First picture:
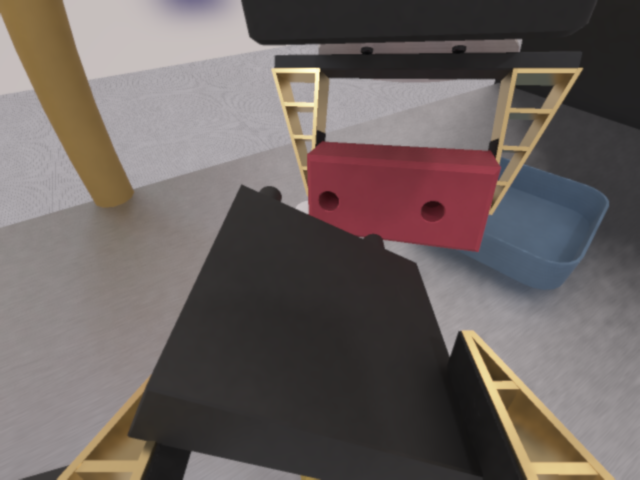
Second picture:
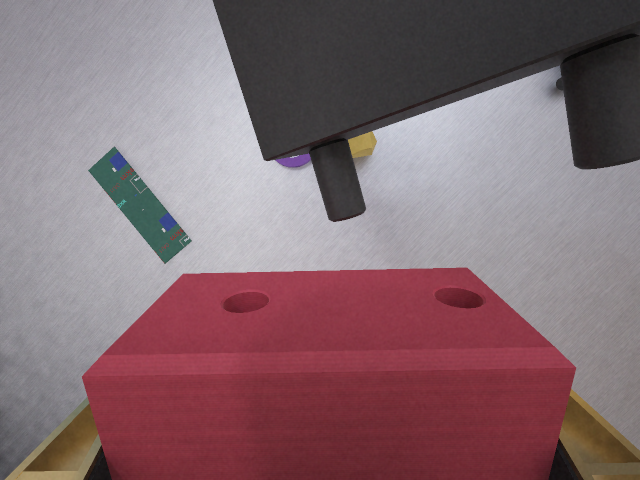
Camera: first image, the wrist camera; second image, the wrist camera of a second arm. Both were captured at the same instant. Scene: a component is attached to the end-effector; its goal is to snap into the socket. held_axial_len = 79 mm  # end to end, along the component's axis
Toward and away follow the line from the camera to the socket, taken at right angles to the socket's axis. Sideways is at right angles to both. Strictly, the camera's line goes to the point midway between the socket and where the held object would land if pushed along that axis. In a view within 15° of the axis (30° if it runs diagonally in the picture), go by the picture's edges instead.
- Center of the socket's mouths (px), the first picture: (378, 206)
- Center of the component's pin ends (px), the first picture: (323, 219)
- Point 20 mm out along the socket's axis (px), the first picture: (371, 228)
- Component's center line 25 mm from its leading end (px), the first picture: (323, 262)
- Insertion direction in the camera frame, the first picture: [0.28, -0.47, 0.84]
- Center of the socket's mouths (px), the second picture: (351, 298)
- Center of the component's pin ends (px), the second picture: (453, 194)
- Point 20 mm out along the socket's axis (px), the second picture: (352, 198)
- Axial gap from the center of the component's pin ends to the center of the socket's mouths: 20.6 mm
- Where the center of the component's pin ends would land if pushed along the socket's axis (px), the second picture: (443, 299)
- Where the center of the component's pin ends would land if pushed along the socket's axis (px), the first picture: (336, 199)

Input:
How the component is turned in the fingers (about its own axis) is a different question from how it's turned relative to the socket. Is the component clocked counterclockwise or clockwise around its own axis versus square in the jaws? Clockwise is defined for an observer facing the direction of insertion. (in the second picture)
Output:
Clockwise

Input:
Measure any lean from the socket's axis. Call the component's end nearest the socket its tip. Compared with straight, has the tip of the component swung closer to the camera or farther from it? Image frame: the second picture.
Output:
closer

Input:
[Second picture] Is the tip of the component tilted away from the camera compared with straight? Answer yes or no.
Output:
no

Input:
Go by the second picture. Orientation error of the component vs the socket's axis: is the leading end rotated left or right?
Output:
Right

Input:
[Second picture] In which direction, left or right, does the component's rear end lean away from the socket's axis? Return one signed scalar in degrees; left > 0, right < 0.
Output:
+16

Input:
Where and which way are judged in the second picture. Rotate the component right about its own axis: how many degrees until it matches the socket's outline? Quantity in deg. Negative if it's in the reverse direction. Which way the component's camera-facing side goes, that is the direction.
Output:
+29

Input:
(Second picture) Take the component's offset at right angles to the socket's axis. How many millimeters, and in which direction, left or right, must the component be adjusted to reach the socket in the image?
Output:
17.5 mm, left

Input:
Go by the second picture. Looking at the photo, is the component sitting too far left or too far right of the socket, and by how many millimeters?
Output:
Too far right, 17.5 mm
